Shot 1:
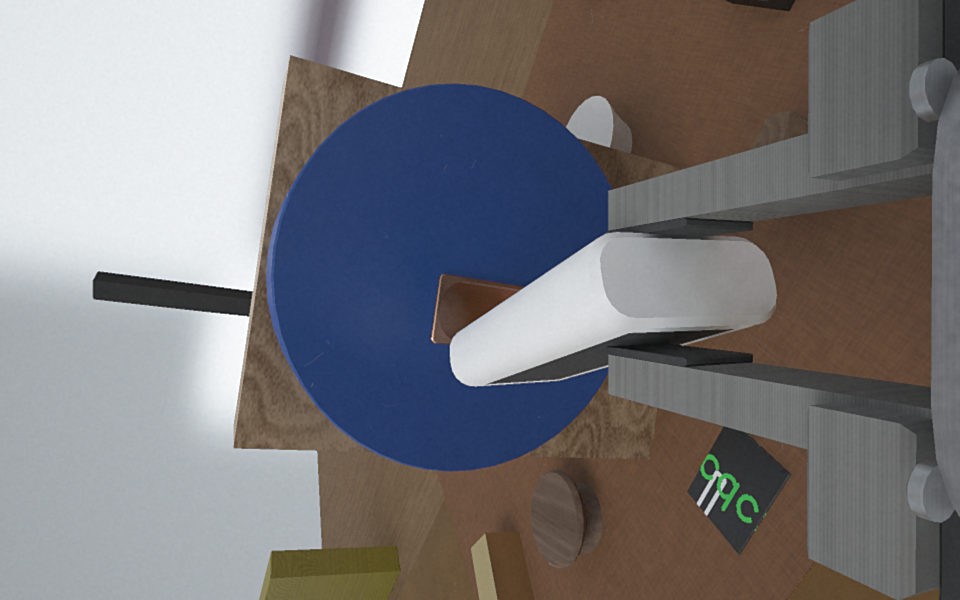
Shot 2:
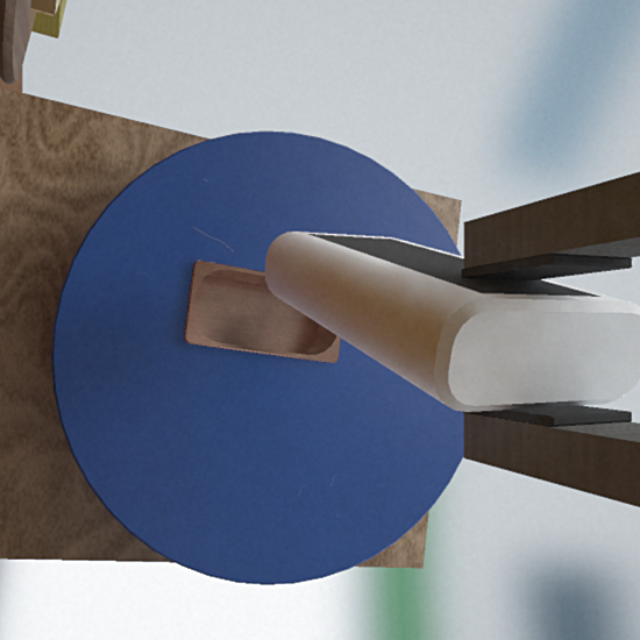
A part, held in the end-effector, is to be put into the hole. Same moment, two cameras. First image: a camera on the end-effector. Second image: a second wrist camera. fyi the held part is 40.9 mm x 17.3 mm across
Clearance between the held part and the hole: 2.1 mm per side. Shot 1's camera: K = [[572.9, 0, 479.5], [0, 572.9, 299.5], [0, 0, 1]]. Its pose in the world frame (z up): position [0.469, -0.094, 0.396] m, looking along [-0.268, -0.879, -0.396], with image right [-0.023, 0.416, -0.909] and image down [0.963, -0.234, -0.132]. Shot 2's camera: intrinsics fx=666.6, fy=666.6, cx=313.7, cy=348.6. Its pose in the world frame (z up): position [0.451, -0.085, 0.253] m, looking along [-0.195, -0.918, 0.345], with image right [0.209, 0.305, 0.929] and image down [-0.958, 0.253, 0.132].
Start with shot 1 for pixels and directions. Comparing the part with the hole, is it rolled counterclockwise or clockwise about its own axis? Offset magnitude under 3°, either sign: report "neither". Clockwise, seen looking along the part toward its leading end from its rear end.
Counterclockwise

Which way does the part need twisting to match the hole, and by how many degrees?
Clockwise, 8°

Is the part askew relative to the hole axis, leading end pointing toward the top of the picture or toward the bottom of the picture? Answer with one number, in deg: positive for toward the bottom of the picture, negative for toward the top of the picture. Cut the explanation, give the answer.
+16

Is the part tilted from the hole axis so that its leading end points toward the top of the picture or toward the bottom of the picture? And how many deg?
16° down

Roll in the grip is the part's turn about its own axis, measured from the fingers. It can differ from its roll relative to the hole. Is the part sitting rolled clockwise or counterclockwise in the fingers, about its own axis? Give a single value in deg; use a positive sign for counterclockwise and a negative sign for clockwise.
0

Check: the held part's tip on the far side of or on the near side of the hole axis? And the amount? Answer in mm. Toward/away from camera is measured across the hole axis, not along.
7.2 mm to the near side

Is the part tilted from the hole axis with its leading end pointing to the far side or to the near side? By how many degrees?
6° to the far side
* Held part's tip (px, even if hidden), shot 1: (512, 355)
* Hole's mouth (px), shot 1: (498, 316)
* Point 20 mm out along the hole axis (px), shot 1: (524, 320)
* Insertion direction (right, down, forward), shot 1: [-0.39, -0.04, 0.92]
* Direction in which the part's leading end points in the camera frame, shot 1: [-0.34, 0.26, 0.90]
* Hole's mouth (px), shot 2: (269, 313)
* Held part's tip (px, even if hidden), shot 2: (338, 267)
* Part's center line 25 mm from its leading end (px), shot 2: (383, 286)
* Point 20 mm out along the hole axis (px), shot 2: (290, 307)
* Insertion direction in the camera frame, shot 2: [-0.35, 0.02, 0.94]
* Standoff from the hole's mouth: 30.9 mm
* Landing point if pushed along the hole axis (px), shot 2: (299, 281)
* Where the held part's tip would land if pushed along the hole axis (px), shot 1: (473, 344)
